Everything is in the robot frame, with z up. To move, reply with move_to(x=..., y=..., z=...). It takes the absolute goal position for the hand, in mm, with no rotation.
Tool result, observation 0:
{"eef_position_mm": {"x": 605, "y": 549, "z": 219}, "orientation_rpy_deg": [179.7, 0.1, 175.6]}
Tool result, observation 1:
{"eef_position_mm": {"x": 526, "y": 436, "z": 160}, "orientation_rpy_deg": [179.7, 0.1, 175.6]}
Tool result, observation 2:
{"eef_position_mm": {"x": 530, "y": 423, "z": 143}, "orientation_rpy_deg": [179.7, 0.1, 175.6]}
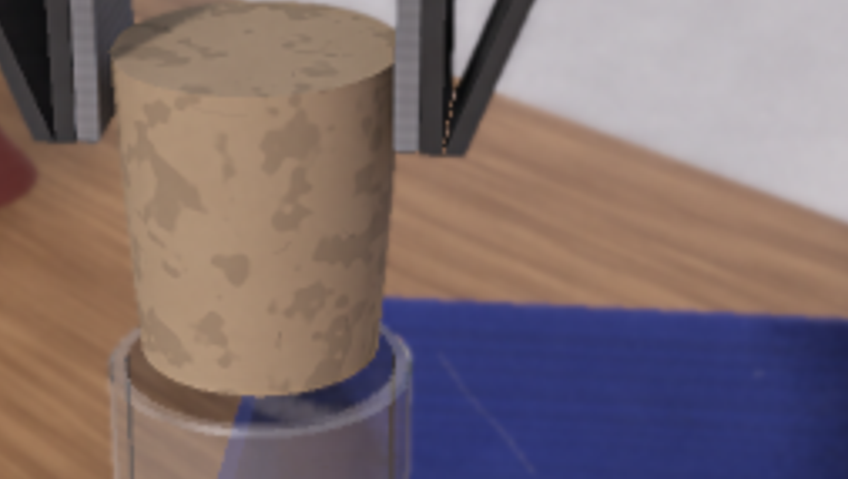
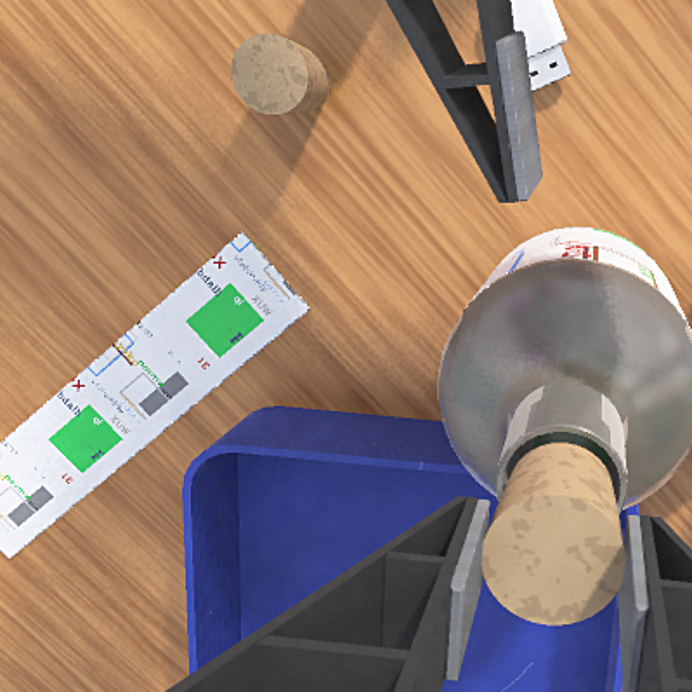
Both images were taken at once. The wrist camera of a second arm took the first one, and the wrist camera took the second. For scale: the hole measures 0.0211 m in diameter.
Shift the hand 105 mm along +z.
move_to(x=530, y=423, z=248)

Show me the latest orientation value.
[179.7, 0.1, 175.6]

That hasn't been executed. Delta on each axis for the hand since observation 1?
{"x": 4, "y": -13, "z": -17}
